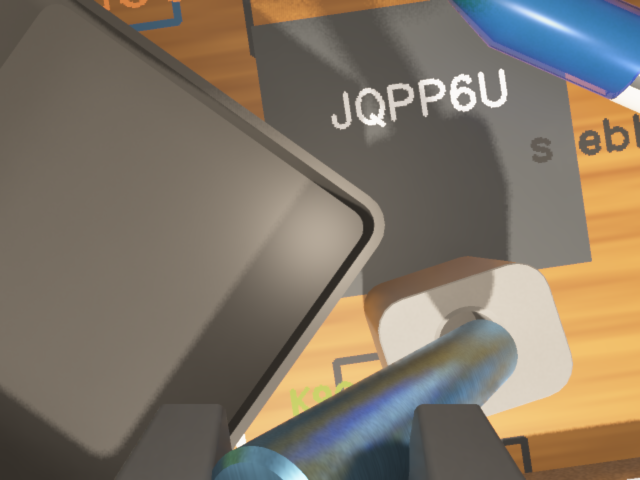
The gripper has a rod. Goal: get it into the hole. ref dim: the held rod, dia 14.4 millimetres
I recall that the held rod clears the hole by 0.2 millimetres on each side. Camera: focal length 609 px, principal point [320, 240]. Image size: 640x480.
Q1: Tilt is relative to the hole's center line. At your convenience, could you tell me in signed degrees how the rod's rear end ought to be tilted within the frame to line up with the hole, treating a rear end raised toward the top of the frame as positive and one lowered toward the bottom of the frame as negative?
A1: +1.8°
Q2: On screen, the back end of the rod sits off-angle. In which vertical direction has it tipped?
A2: Down
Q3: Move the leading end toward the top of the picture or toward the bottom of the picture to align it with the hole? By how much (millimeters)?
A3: down, 0.2 mm
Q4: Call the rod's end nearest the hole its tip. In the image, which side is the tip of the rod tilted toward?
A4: Right
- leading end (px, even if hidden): [484, 351]
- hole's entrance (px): [471, 343]
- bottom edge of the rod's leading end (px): [484, 379]
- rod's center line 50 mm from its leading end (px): [396, 418]
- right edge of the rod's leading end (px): [513, 354]
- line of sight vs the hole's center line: 16.9°
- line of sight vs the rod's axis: 18.6°
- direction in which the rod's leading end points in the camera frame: [0.49, -0.03, 0.87]
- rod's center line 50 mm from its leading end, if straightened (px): [585, 421]
